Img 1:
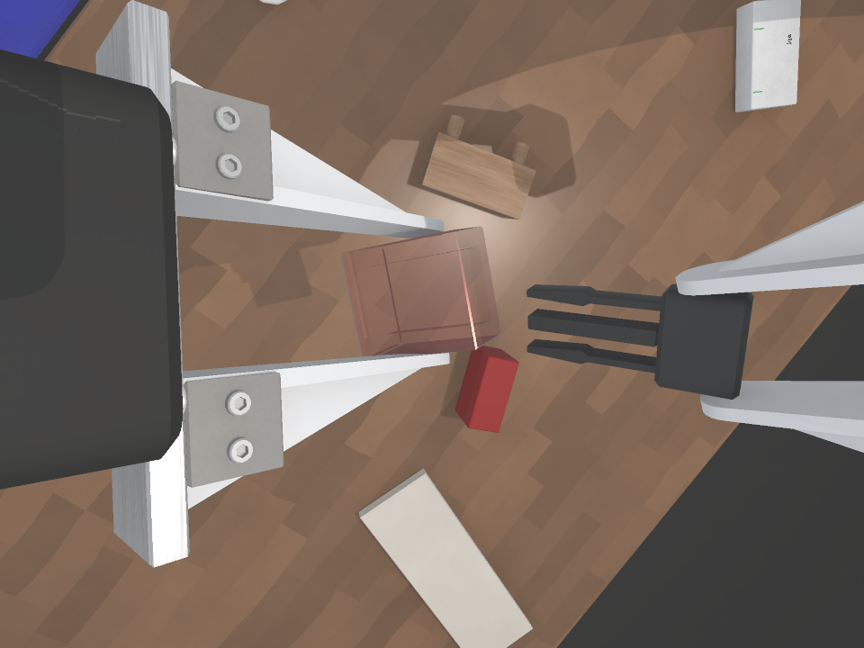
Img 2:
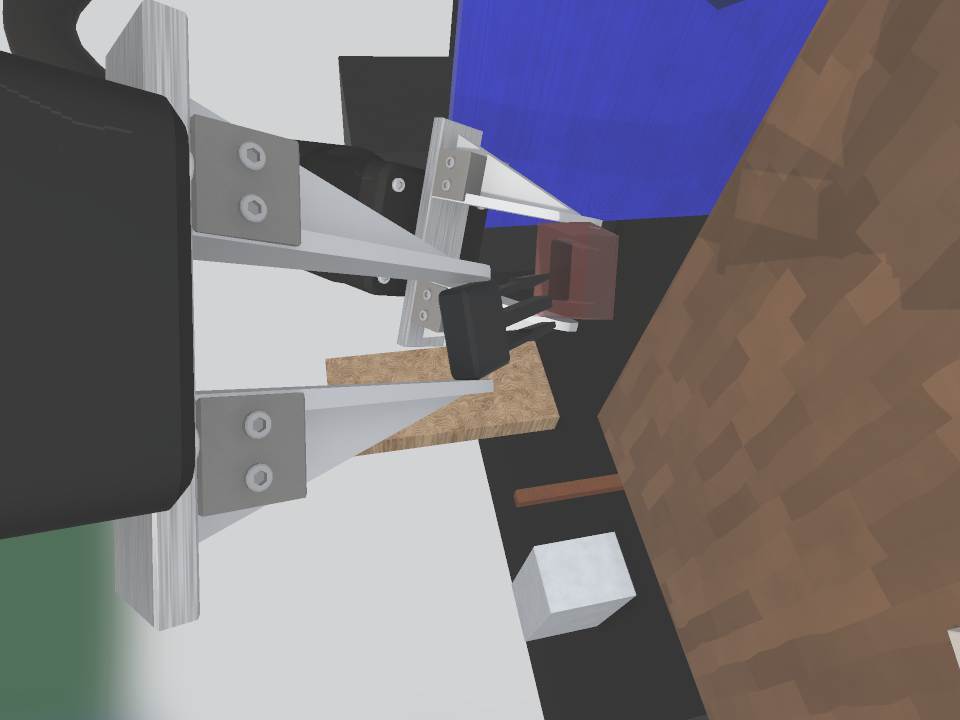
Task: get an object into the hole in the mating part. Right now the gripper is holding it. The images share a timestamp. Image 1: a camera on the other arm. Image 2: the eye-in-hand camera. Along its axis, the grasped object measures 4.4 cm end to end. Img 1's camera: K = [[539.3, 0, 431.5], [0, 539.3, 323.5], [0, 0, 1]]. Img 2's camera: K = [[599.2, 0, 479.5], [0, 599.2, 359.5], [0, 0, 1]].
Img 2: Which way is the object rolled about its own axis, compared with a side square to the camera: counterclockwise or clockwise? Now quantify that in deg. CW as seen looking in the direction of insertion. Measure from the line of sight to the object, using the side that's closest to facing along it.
Clockwise, 16°

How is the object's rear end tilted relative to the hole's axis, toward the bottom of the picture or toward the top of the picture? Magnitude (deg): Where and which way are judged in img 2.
Down, 13°

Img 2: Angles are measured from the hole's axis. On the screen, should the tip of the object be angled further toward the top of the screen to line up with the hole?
No

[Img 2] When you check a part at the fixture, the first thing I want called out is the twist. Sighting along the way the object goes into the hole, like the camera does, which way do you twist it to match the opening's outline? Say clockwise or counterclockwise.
clockwise

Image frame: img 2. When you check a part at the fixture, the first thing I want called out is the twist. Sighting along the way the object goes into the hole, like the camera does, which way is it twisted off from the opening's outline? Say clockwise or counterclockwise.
counterclockwise

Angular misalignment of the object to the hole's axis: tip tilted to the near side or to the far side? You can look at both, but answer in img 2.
Near side

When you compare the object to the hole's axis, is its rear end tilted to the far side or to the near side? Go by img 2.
Far side
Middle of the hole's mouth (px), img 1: [480, 285]
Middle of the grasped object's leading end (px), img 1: [531, 318]
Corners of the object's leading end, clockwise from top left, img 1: [526, 290], [535, 284], [535, 345], [526, 352]
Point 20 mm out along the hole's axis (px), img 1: [561, 273]
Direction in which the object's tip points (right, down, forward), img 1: [-0.85, -0.13, 0.52]
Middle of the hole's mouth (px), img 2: [560, 270]
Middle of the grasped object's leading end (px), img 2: [544, 301]
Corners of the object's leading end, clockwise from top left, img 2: [532, 274], [549, 273], [556, 327], [539, 328]
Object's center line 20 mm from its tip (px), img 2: [509, 315]
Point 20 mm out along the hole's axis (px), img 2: [534, 264]
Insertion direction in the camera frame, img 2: [0.46, -0.06, 0.89]
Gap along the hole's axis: 11 mm
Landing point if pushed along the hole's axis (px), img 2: [558, 302]
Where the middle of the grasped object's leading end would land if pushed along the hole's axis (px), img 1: [486, 323]
